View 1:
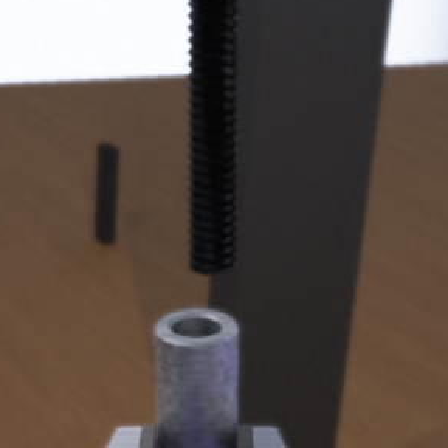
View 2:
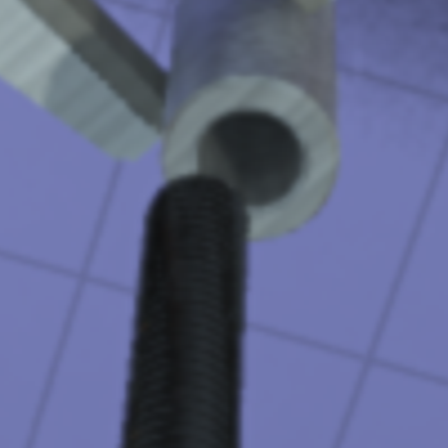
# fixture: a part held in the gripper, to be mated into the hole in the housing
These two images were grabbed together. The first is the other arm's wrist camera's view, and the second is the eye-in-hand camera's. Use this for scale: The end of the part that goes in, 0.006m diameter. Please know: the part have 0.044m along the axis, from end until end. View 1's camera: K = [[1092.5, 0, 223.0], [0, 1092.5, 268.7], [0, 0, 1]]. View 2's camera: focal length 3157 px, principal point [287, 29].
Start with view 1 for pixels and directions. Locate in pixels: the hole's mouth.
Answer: [196, 325]

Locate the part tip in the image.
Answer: [212, 267]

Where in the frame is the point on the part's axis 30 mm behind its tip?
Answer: [212, 14]

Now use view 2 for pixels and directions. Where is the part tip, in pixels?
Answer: [197, 218]

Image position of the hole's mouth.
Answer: [249, 161]

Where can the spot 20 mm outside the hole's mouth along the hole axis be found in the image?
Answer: [244, 308]

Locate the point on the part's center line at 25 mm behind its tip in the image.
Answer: [181, 427]

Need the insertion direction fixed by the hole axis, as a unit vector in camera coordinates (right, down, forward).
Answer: [0.00, -0.34, 0.94]

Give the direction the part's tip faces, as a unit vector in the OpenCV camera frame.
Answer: [0.00, -0.35, 0.94]

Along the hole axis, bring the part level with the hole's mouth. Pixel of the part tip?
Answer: [201, 159]

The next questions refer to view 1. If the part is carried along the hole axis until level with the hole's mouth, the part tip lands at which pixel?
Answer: [212, 332]

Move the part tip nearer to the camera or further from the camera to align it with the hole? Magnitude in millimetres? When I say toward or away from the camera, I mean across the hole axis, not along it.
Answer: Further, 2.0 mm

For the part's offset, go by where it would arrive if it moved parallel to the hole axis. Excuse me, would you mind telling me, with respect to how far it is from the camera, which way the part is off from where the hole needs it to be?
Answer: Too near the camera

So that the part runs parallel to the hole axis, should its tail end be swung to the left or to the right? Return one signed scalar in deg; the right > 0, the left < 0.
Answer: 0

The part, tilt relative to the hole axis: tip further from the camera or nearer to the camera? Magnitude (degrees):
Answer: 0°

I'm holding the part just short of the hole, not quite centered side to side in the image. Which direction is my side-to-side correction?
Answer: Leftward.

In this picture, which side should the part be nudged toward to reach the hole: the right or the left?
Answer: It should be nudged toward the left.
